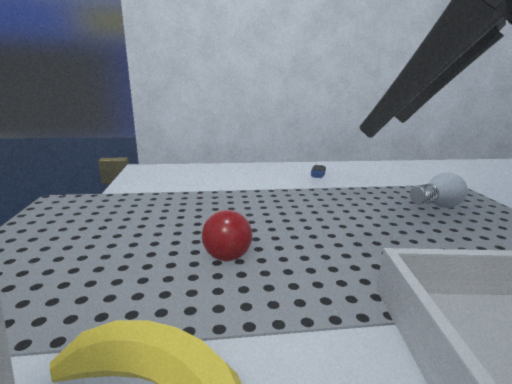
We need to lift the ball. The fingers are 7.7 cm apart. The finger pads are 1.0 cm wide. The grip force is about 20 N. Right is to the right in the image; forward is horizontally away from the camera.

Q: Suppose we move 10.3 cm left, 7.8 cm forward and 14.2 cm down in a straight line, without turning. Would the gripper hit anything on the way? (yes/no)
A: yes
